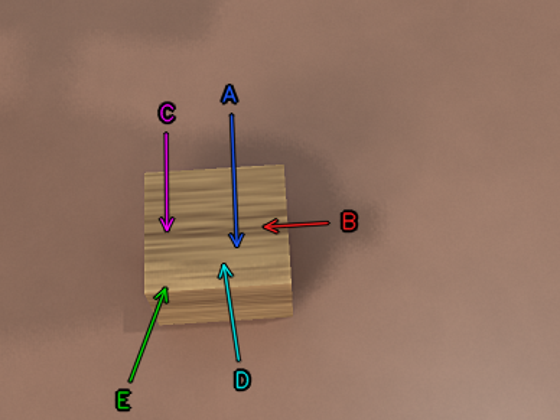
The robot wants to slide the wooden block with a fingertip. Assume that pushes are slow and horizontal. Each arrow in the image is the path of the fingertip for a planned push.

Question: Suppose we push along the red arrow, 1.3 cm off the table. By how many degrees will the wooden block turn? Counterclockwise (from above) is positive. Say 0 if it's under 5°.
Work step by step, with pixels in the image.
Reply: The push goes from (327, 223) to (265, 227).
In the image, it goes mostly left.
The center of mass is at (220, 246). Projected to the push's height, it's at (221, 252).
The push's line passes above the center of mass.
Pushing left, above the center of mass, turns it counterclockwise.
Answer: 10
